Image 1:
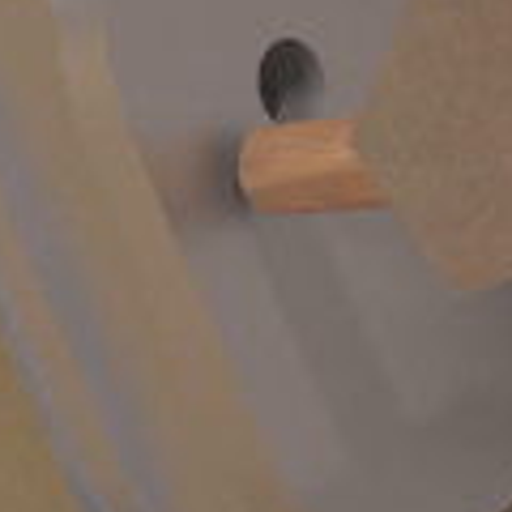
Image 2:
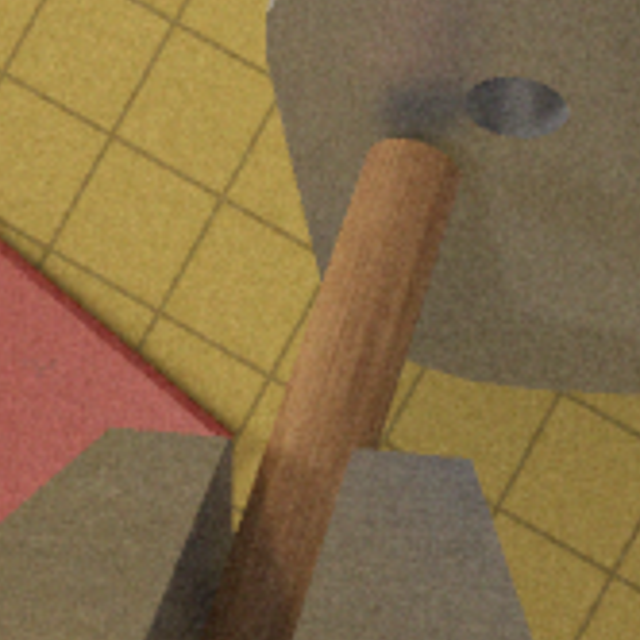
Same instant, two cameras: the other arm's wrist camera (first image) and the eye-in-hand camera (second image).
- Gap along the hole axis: 2 mm
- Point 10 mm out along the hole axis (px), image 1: (394, 67)
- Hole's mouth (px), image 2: (516, 107)
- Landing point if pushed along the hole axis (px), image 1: (253, 173)
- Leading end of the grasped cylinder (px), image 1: (276, 169)

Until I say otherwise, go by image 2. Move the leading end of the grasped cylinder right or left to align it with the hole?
Right

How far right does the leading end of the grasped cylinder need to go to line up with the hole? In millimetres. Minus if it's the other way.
6

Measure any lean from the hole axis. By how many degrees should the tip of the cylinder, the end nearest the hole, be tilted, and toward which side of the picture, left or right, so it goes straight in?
8.0° to the left

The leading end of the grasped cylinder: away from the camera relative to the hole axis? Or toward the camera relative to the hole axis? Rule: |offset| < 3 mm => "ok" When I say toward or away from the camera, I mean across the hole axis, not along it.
Away

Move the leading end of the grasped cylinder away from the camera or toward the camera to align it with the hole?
Toward
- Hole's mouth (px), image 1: (292, 84)
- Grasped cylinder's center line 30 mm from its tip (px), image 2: (268, 610)
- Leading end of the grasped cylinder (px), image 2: (414, 168)
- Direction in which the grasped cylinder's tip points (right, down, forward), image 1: [-0.65, 0.04, 0.76]

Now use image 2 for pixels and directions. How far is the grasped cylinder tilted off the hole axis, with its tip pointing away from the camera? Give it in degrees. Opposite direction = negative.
-1.1
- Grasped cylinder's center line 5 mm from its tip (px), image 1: (320, 165)
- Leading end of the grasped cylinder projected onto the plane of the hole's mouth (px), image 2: (419, 138)

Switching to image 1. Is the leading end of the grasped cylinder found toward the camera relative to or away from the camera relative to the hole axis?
Toward

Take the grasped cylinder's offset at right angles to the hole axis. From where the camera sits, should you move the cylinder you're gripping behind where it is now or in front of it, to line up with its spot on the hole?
Behind
